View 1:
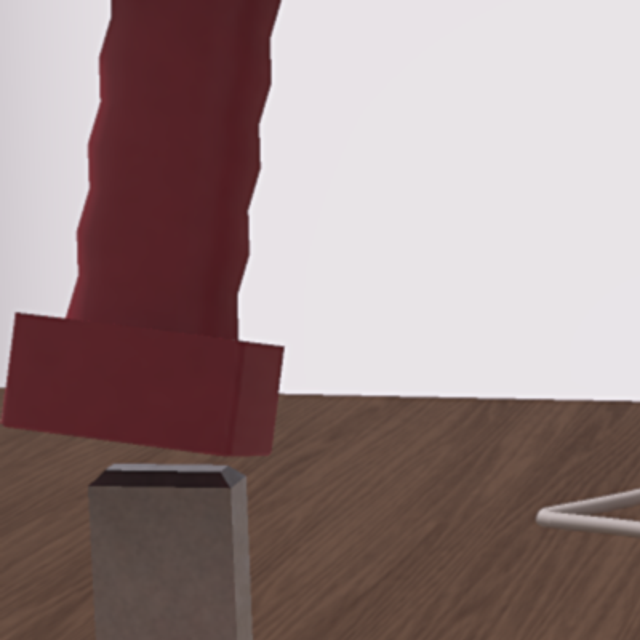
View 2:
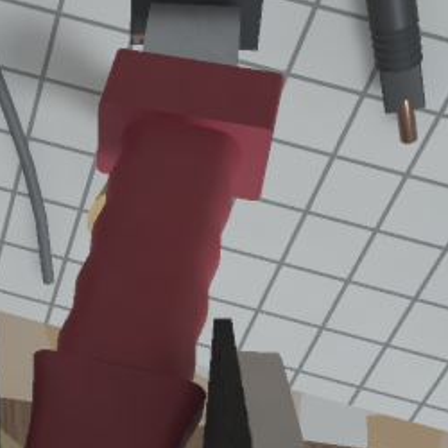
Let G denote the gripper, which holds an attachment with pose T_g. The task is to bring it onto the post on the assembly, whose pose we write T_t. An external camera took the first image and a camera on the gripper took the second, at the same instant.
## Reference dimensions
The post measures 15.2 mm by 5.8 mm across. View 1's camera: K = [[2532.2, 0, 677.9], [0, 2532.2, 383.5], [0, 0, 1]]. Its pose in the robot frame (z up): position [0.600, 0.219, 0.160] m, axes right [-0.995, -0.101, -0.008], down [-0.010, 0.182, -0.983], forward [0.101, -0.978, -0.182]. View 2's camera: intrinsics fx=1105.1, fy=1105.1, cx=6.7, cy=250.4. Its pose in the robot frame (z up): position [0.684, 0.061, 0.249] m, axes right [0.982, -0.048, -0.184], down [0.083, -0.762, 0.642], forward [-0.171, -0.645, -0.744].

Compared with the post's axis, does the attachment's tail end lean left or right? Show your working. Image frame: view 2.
Leading end at [195, 96]
50 mm back along its center line: [120, 374]
If it were straight, that would be at [171, 329]
The difference has a component of 45.9 px left
At about 8.47 px/mm, that's 45.9 / 8.47 = 5.4 mm
Its tail end leans asin(5.4 / 50) = 6° that way, so its leading end points right
So: left

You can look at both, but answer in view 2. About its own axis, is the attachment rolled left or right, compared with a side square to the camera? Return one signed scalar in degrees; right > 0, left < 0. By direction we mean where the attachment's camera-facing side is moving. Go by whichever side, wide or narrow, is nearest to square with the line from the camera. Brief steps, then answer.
Across its leading end, its midline runs from [115, 83] to [278, 110]
Square to the camera, that would run from [116, 77] to [276, 116]
So it's rolled about 6° left
So: -6

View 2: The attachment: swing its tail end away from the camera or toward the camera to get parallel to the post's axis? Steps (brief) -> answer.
If it were straight, the attachment would be seen about 32° from end-on
It's seen about 44° from end-on
Its tail end leans 44 - 32 = 12° away from the camera, so its leading end points toward the camera
So: toward

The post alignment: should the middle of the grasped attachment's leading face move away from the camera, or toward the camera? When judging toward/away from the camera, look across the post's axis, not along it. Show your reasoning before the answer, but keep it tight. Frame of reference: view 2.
View 2: leading end at [195, 96], post at [184, 105]
View 1: leading end at [138, 441], post at [166, 467]
Let g be the gap along the axis, d the offset away from view 2's camera, and s the offset to the right in view 2
s ≈ 1.5 mm
In view 2 it looks -1.4 mm out along the axis: 0.54 g + 0.84 d - 0.01 s = -1.4
In view 1 it looks 2.8 mm out along the axis: 0.98 g + 0.2 d + 0.07 s = 2.8
Solving: g = 3.6 mm, d = -3.9 mm
So: away

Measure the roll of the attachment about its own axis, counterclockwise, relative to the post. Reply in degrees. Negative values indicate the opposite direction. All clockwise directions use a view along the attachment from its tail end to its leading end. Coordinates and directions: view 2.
-3

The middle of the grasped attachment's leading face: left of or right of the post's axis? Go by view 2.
right

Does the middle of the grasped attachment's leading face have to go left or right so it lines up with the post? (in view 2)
left
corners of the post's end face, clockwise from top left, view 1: [105, 469], [114, 463], [228, 465], [220, 471]
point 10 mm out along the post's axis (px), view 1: [162, 373]
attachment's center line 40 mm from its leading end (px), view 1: [187, 55]
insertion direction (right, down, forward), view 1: [0.01, 0.98, 0.18]
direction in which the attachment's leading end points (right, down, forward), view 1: [-0.13, 0.99, 0.00]
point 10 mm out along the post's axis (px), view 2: [180, 142]
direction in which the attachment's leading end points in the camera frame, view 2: [0.28, -0.76, 0.58]
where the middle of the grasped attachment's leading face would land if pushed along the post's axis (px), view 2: [196, 84]
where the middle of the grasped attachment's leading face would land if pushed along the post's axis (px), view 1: [140, 475]

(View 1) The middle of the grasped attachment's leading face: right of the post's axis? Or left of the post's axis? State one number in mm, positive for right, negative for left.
-2.8

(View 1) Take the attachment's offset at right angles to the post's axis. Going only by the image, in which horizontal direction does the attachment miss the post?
Leftward
